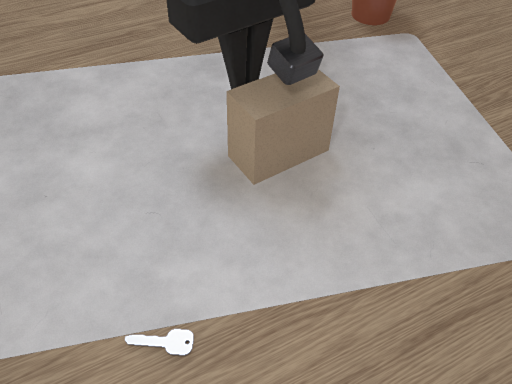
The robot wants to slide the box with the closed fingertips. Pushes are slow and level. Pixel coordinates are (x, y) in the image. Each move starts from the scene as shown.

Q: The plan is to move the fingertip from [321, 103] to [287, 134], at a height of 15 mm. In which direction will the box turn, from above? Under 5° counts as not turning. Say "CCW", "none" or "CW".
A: none

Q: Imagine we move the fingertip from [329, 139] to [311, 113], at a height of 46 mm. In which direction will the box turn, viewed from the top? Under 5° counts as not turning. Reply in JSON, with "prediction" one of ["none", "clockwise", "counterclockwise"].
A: {"prediction": "counterclockwise"}

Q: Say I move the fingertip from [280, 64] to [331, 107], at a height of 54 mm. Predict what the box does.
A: It slides, and turns clockwise by about 40° (seen from above).

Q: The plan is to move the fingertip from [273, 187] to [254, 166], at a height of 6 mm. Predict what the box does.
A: It slides, and turns clockwise by about 25° (seen from above).
